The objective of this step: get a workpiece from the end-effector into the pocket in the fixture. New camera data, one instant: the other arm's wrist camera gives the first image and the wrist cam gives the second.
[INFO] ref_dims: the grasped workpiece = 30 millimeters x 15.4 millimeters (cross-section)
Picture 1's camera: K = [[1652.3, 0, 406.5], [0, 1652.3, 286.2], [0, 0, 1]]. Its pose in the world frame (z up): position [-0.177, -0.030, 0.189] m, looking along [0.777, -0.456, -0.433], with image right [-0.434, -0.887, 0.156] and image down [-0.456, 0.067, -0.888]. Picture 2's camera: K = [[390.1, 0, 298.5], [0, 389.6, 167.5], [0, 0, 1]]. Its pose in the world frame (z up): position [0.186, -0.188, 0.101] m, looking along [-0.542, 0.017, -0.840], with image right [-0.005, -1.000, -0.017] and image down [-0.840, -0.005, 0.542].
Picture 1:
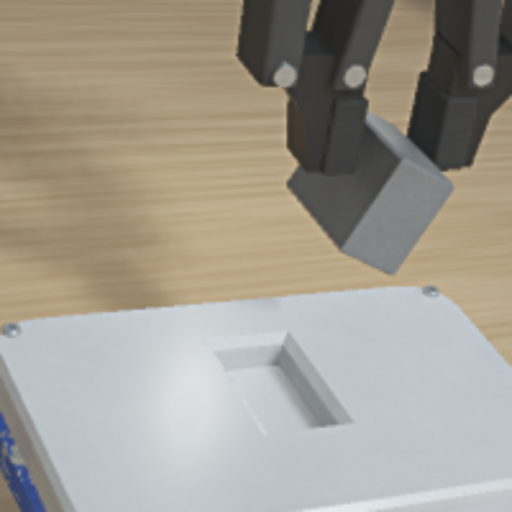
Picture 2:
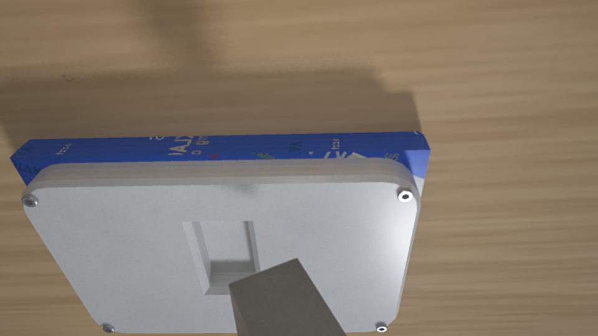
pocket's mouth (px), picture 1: [277, 380]
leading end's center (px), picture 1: [337, 230]
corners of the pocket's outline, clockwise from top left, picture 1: [214, 343], [283, 336], [342, 418], [269, 428]
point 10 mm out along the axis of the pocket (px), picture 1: [284, 340]
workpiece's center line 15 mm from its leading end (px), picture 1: [376, 173]
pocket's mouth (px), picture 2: [226, 261]
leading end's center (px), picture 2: [266, 311]
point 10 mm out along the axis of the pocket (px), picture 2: [220, 289]
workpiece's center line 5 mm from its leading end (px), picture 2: [275, 329]
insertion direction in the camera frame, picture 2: [0.01, -0.61, 0.79]
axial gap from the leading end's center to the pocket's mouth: 0.027 m
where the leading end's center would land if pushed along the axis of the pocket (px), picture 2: [274, 227]
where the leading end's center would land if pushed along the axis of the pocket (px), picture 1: [316, 334]
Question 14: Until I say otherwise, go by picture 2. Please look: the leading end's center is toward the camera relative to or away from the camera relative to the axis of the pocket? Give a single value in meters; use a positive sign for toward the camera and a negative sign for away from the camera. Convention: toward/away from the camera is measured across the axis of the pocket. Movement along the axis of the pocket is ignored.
0.018
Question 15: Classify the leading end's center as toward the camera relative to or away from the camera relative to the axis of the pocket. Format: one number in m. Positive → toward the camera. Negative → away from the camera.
0.018
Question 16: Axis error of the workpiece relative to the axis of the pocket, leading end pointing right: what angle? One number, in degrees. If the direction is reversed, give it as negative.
-26
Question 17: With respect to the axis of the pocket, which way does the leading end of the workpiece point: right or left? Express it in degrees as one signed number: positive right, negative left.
-26
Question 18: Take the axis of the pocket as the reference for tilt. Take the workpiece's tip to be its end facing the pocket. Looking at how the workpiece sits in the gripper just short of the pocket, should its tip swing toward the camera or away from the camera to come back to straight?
Its tip should swing 7° toward the camera.
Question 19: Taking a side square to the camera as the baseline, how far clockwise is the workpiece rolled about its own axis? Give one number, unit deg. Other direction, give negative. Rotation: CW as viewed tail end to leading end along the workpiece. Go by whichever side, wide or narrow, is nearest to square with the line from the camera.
12
